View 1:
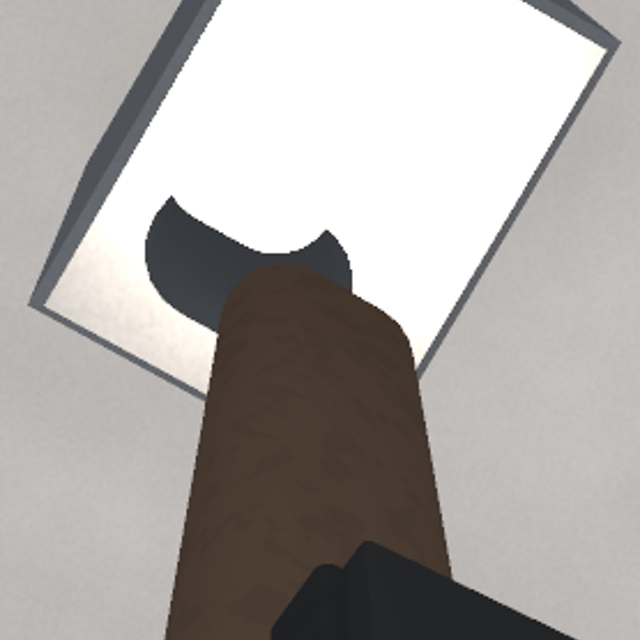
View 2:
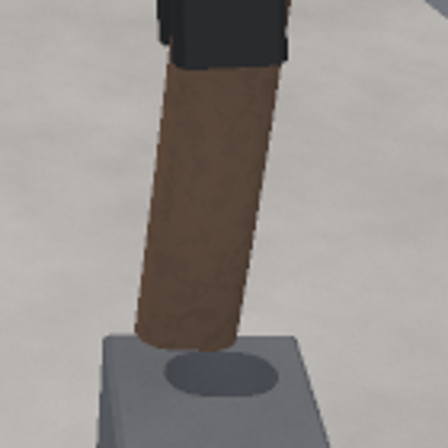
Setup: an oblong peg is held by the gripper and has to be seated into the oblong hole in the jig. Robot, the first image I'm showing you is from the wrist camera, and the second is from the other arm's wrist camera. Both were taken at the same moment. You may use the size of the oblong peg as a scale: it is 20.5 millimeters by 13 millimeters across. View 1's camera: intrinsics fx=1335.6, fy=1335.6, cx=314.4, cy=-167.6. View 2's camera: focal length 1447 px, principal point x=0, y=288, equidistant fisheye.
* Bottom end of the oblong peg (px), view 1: x=317, y=346
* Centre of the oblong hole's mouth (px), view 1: x=249, y=268
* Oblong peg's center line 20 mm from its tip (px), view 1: x=317, y=444
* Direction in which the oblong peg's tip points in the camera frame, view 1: [0.00, -0.04, 1.00]
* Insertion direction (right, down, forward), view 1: [-0.04, -0.06, 1.00]
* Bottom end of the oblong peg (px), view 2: x=185, y=332
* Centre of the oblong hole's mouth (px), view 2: x=221, y=373
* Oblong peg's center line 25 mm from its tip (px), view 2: x=202, y=221
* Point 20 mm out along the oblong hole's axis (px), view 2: x=230, y=289
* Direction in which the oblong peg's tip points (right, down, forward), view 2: [-0.06, 0.85, 0.52]
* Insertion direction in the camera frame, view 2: [-0.01, 0.86, 0.52]
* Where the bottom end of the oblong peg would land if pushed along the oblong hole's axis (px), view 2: x=181, y=373
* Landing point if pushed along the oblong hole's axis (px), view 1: x=313, y=305
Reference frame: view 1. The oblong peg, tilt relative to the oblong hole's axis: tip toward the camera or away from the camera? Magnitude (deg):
2 deg away
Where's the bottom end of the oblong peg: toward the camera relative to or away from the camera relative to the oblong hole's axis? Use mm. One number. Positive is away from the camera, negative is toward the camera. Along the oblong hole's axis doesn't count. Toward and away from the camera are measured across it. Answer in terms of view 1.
5
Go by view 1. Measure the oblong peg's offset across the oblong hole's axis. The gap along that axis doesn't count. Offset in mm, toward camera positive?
-5 mm
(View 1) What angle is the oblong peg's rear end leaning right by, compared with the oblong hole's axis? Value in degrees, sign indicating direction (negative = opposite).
-2
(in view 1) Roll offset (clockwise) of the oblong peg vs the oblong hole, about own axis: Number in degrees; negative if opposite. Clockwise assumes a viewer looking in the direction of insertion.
0
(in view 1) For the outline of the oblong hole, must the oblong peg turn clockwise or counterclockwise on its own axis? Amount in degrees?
0 deg
